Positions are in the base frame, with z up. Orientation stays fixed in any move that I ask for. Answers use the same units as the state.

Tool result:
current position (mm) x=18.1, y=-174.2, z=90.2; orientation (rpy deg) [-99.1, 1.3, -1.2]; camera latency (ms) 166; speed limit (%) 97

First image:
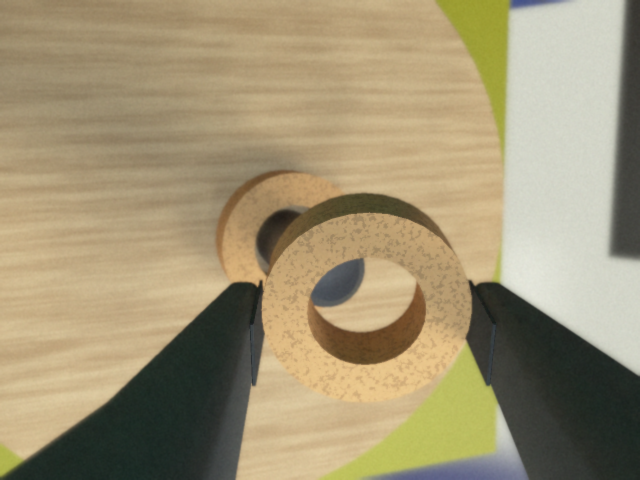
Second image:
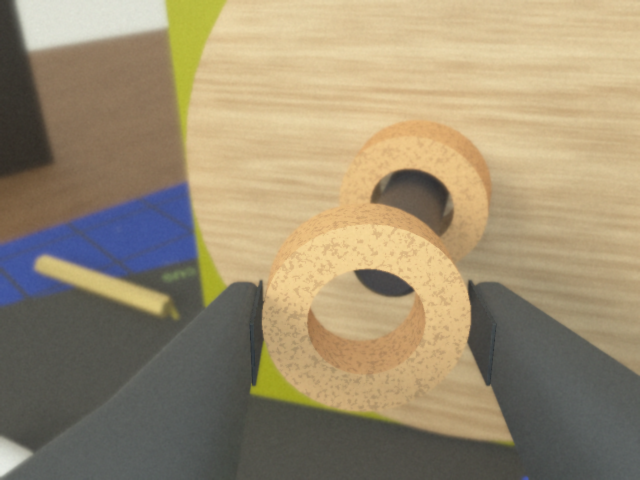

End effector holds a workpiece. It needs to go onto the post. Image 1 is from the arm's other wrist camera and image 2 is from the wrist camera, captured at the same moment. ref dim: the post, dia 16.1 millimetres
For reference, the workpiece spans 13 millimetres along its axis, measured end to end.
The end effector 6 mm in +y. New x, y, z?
x=18.1, y=-168.2, z=90.2
